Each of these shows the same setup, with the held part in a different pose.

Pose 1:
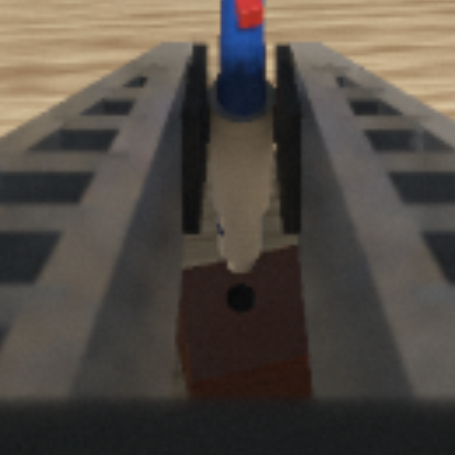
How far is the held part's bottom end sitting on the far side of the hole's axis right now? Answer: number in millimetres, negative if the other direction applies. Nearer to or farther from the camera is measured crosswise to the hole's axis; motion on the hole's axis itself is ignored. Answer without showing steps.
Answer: 0.3

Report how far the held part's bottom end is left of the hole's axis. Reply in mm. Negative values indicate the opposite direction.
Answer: 0.1

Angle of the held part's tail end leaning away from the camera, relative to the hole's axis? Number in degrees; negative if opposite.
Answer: 0
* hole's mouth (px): [240, 298]

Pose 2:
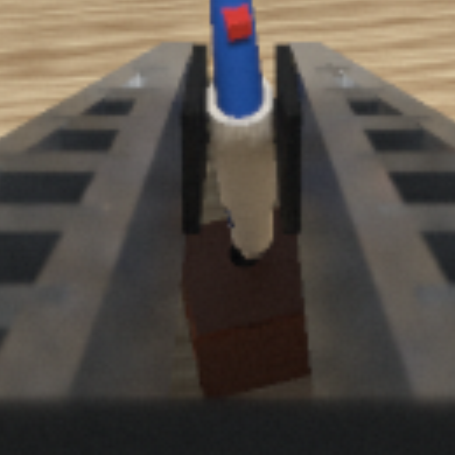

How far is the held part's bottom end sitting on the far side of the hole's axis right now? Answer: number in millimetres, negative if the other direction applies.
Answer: -0.1

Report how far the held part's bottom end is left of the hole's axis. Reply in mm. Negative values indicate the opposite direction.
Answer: -1.6

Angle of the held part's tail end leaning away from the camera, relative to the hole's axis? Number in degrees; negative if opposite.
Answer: -7
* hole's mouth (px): [244, 253]

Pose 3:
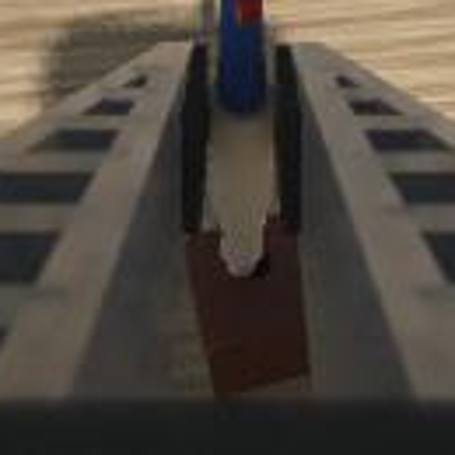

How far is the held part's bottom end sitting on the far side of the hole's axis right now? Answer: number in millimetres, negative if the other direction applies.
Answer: -1.6

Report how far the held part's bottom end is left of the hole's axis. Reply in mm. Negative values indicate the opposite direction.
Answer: 2.4

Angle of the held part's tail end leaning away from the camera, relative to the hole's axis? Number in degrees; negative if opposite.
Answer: 6
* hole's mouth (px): [256, 262]
